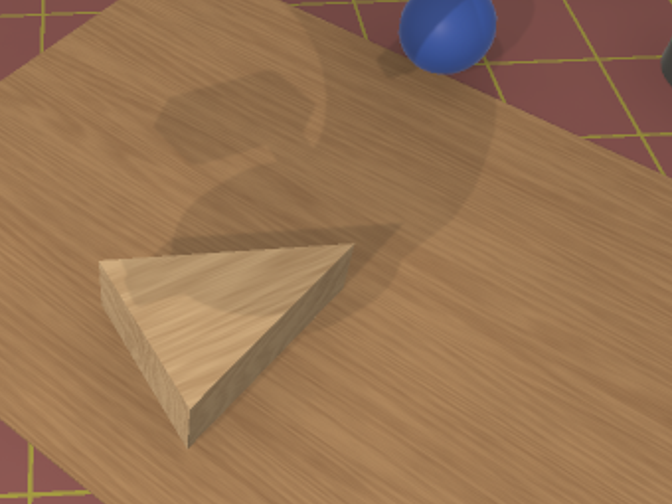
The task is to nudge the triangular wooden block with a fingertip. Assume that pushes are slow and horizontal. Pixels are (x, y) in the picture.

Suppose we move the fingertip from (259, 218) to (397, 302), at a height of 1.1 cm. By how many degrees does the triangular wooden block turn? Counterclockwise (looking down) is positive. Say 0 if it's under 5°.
-19
